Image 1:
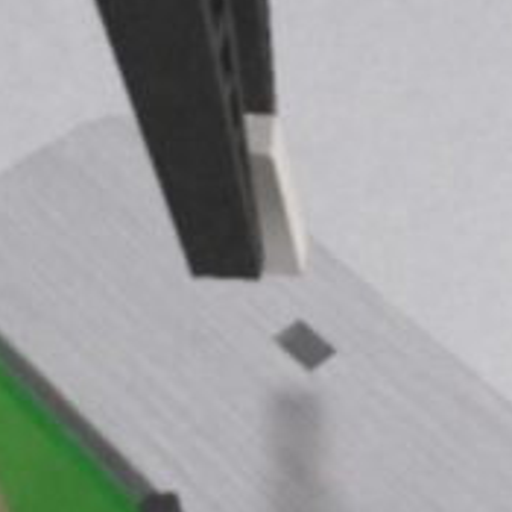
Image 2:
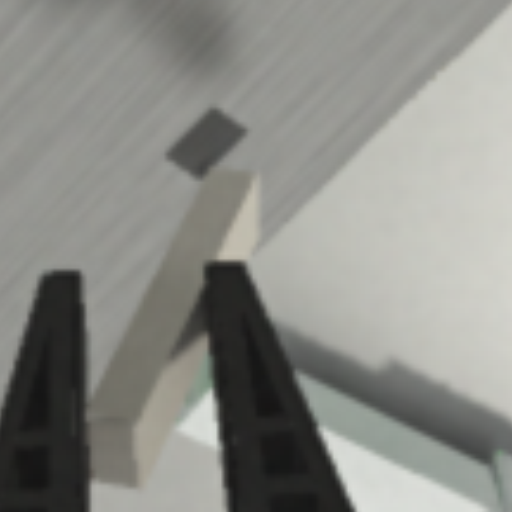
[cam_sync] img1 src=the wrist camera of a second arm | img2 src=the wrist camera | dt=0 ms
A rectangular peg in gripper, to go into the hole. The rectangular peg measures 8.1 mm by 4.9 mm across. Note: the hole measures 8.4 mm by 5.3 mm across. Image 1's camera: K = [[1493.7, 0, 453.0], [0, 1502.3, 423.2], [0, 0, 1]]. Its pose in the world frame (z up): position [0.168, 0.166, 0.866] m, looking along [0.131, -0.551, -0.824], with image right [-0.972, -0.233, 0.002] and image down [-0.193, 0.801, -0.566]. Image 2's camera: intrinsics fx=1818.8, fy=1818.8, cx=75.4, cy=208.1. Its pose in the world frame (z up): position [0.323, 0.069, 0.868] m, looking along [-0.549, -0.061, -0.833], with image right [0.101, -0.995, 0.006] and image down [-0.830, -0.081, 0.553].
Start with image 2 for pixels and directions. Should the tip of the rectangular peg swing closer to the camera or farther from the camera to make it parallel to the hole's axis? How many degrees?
0 degrees
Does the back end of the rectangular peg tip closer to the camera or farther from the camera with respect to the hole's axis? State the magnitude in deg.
0 degrees
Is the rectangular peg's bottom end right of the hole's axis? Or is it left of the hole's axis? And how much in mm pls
right, 2 mm
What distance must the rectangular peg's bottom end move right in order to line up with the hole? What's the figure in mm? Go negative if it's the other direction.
-2
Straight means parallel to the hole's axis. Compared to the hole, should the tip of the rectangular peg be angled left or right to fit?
Left.
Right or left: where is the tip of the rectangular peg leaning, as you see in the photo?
right
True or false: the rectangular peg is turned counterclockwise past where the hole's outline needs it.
True
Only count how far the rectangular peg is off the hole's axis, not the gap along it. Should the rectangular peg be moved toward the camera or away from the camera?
away from the camera
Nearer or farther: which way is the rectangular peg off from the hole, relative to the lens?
Nearer
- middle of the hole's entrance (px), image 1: (304, 345)
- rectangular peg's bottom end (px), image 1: (275, 258)
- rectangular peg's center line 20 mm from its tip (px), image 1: (258, 201)
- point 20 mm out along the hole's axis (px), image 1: (292, 253)
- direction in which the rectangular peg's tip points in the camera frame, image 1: [-0.01, 0.24, 0.97]
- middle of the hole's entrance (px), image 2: (206, 143)
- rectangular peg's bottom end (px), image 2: (235, 200)
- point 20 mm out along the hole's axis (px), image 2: (218, 245)
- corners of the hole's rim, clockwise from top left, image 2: (212, 105), (248, 130), (199, 181), (163, 156)
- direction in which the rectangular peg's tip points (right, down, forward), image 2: [0.34, -0.57, 0.75]
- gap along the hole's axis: 16 mm
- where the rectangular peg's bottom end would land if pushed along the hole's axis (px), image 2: (224, 119)
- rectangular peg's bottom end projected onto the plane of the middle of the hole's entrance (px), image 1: (286, 332)
